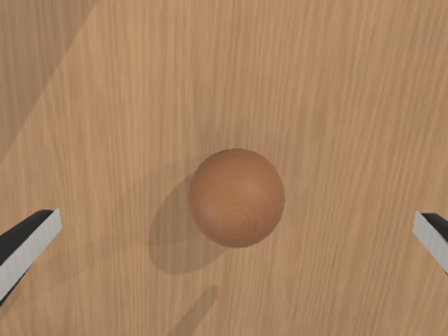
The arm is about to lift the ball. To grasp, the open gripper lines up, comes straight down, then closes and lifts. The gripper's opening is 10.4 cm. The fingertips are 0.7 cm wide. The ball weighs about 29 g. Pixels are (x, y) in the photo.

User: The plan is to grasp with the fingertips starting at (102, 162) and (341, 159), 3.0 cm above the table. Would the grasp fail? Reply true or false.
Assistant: true
